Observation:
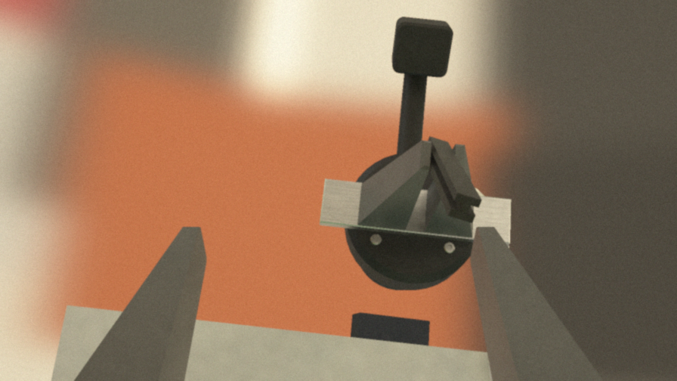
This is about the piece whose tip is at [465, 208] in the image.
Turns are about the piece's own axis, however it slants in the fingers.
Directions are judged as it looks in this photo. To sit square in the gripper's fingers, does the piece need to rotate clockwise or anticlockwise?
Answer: Anticlockwise

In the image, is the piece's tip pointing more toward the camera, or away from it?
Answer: Toward

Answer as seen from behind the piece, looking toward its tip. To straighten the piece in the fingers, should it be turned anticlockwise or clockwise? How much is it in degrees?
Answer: Clockwise, 12 degrees

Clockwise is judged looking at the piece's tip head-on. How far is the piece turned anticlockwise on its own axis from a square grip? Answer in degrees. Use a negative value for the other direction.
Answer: -12
